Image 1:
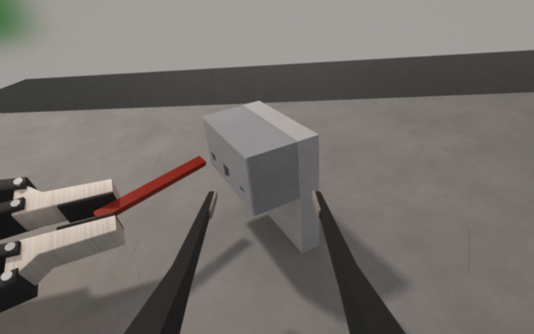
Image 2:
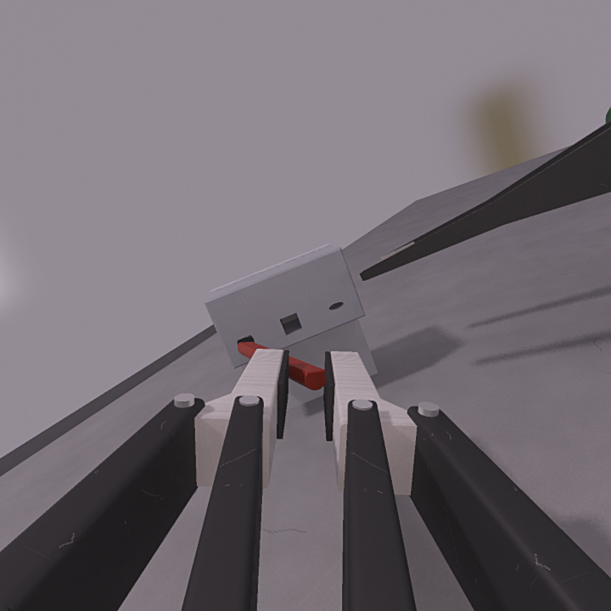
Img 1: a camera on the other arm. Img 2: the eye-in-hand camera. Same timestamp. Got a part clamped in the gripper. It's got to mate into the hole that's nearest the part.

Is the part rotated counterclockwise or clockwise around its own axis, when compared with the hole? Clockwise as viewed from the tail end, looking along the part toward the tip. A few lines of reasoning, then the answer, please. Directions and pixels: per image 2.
Across its tip, its midline runs from (245, 340) to (245, 353)
Matched to the hole, that would run from (243, 340) to (248, 352)
So it's rolled about 23° clockwise
So: clockwise
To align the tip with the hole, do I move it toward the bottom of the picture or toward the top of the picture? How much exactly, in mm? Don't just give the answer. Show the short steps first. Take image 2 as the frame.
Tip at (245, 346), hole at (245, 342)
Gap along the axis ≈ 8.1 mm
Pushed straight in, it lands at (245, 342)
Its miss has a component of 0.2 px toward the bottom of the picture
Scale that way ≈ 1.94 px/mm
Offset = 0.2 / 1.94 = 0.1 mm
So: 0.1 mm up
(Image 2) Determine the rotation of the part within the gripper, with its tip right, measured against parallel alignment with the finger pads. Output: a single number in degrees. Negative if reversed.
-26
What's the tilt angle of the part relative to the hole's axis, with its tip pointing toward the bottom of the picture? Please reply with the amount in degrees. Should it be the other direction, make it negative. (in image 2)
6
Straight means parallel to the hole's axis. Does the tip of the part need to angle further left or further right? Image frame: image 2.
Further right
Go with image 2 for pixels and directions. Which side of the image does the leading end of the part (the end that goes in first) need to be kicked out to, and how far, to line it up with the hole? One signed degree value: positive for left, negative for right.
-19°
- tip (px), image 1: (202, 160)
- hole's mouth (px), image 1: (213, 157)
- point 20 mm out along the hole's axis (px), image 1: (185, 165)
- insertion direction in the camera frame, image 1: [0.88, -0.30, 0.36]
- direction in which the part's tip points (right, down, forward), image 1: [0.67, -0.44, 0.60]
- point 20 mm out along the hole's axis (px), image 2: (244, 353)
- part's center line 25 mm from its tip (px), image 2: (263, 354)
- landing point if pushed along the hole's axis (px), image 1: (213, 157)
